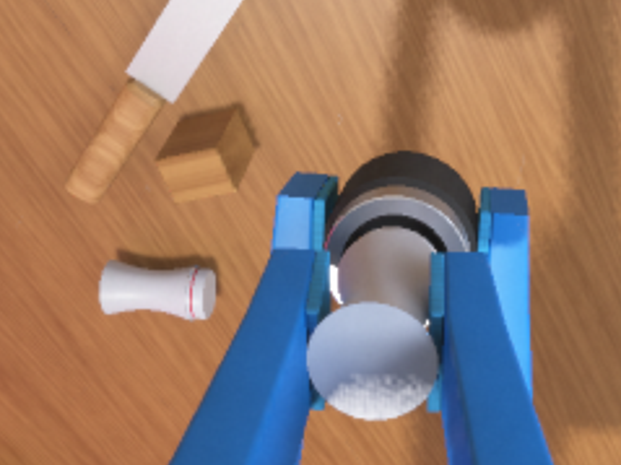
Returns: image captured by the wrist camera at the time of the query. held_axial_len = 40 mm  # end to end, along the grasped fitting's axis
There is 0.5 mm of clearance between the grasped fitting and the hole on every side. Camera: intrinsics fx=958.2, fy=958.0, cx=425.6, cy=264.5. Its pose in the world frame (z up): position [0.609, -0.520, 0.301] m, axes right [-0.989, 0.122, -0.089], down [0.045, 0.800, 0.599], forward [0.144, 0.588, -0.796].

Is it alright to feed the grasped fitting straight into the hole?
Yes. It's lined up and straight, so slide it straight in.
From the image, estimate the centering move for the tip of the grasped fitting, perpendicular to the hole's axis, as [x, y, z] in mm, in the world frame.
[-0.1, 0.1, 0.0]
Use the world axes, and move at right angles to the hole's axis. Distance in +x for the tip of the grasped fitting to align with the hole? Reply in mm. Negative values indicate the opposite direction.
-0.1
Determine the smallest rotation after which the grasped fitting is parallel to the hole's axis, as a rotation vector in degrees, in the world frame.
[0, 0, 0]
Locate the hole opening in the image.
[395, 266]
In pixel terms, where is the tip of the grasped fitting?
[394, 270]
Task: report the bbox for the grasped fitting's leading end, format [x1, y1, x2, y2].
[348, 227, 439, 312]
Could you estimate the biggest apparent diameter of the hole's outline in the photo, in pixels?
100 px
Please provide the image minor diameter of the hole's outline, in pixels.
92 px
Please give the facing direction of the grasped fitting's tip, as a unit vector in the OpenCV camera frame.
[0.06, -0.38, 0.92]
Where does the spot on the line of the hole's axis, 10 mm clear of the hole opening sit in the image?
[391, 285]
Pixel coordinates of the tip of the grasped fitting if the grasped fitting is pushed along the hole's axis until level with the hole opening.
[395, 266]
